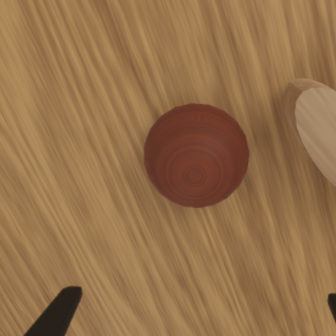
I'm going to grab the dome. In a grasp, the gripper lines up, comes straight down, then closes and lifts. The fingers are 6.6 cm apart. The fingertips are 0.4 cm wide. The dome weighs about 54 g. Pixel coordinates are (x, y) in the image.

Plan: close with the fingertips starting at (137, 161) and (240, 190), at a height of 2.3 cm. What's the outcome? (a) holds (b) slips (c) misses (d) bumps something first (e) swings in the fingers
b
